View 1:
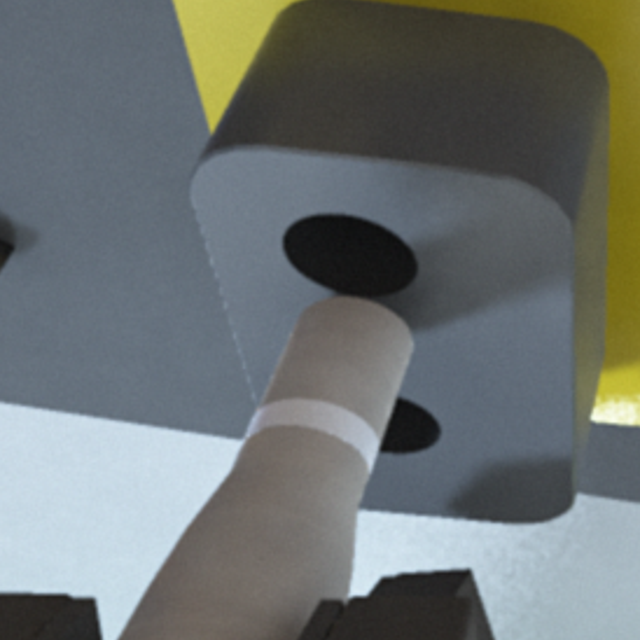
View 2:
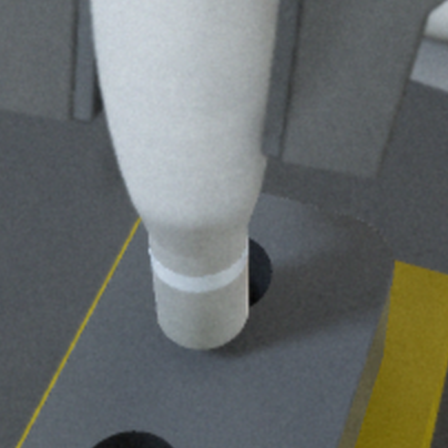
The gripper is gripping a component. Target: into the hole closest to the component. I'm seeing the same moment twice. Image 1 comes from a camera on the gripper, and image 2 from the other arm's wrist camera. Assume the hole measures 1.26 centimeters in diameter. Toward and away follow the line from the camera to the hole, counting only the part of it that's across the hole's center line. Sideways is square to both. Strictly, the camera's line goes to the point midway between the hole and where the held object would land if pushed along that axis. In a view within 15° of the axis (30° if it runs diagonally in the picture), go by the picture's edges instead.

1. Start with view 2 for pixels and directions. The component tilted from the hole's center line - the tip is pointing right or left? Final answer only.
left
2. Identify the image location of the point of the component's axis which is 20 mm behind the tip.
[196, 208]
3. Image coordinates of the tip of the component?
[203, 312]
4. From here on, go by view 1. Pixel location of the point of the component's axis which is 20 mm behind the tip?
[285, 514]
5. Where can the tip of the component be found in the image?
[356, 332]
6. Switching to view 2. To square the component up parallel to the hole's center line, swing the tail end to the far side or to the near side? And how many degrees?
near side, 3°
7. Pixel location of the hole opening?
[223, 272]
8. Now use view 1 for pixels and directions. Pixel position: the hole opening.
[350, 256]
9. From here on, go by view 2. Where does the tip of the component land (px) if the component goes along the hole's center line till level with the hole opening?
[204, 325]
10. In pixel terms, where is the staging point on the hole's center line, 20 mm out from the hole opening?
[215, 178]
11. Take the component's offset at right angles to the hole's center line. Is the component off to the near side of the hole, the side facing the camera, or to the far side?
near
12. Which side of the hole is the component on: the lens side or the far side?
the lens side
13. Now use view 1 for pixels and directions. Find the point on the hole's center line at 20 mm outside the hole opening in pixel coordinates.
[277, 442]
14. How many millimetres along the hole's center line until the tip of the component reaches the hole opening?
3.0 mm
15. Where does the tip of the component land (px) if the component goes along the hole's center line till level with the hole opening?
[365, 307]
